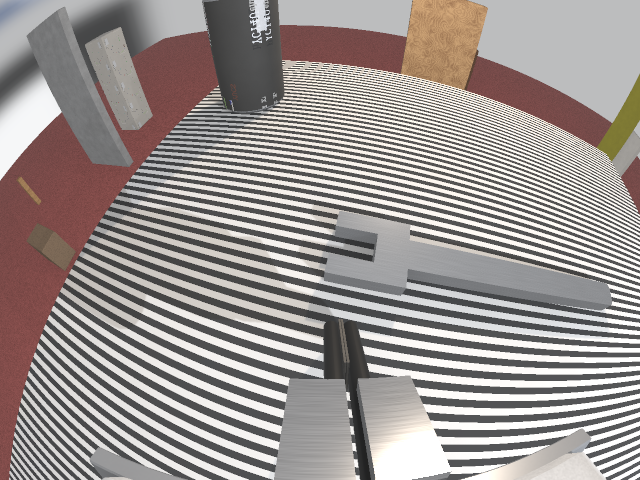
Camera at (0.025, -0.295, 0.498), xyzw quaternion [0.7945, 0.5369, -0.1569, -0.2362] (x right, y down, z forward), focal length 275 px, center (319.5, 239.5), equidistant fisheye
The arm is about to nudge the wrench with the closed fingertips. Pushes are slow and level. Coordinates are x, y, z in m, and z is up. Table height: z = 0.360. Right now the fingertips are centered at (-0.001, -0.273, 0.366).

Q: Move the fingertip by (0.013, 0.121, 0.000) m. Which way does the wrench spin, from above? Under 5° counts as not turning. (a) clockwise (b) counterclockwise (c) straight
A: c

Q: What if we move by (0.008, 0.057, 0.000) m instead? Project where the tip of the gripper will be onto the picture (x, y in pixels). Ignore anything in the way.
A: (442, 301)

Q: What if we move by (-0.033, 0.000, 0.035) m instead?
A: (313, 238)

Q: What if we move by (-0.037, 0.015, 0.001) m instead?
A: (337, 259)
